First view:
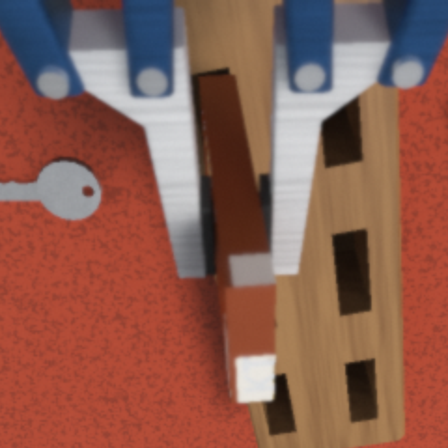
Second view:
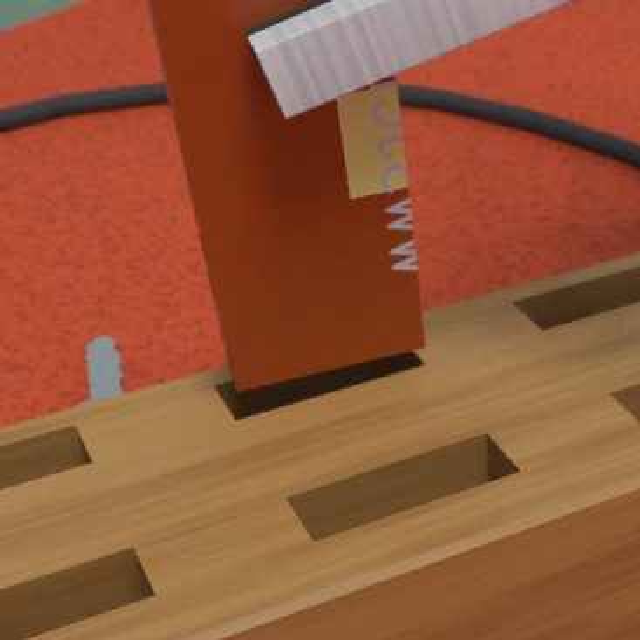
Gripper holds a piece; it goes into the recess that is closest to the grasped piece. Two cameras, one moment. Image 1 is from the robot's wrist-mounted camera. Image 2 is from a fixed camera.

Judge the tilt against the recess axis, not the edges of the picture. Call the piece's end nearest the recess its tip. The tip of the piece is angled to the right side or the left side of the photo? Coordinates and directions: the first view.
It is angled to the left side.
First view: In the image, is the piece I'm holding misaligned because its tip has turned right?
No
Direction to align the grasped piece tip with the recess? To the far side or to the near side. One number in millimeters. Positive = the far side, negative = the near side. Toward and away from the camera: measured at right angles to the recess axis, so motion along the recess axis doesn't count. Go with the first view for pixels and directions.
+1.3
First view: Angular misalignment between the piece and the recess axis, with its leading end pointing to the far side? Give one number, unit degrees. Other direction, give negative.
-3
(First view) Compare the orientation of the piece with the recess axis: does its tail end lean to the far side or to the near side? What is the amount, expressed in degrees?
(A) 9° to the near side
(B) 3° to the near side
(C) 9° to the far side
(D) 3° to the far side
D
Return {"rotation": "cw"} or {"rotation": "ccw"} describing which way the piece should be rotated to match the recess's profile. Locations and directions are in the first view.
{"rotation": "ccw"}
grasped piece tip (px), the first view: (219,133)
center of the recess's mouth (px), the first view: (220,132)
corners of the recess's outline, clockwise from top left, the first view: (187,75), (228,66), (250,182), (213,189)
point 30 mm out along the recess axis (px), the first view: (224,189)
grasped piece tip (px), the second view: (326,354)
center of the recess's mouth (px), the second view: (320,375)
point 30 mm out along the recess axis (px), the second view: (300,199)
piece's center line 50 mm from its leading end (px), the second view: (275,44)
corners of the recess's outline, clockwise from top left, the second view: (213,385), (398,334), (425,365), (235,420)
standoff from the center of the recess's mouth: 3.5 mm
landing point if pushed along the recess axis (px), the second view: (328,373)
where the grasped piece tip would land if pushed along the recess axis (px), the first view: (219,127)
